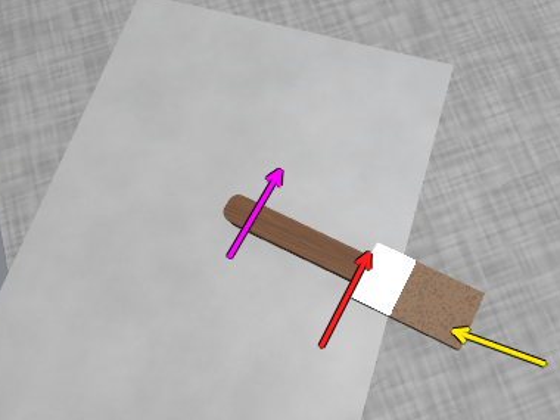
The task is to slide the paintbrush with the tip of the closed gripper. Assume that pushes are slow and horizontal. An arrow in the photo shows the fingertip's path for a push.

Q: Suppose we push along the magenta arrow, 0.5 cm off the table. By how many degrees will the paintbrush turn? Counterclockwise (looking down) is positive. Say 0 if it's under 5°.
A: -27
